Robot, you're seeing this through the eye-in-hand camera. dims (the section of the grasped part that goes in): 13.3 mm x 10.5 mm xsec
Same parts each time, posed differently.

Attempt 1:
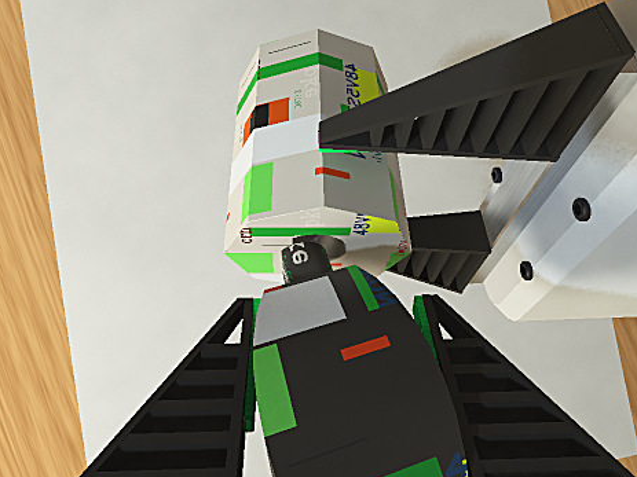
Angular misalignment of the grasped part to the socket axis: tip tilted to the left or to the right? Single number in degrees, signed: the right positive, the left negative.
-15

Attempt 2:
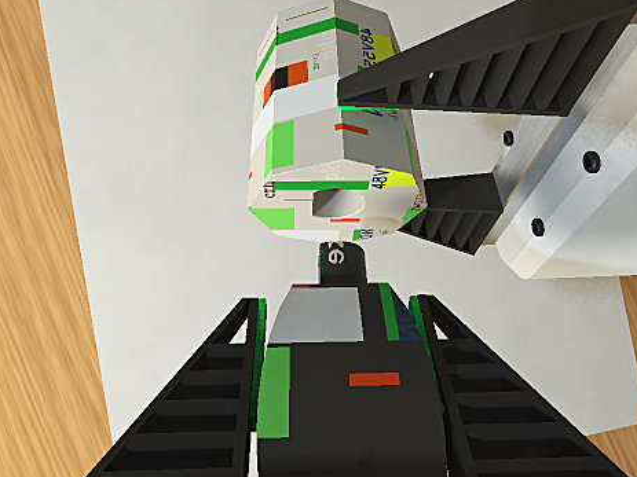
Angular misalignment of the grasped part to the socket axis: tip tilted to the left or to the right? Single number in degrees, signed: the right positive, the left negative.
0

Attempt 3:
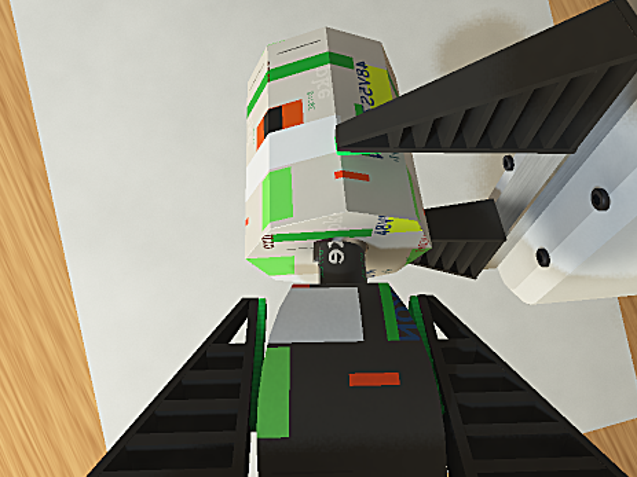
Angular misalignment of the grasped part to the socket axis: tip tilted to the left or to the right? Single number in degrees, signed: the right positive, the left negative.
3
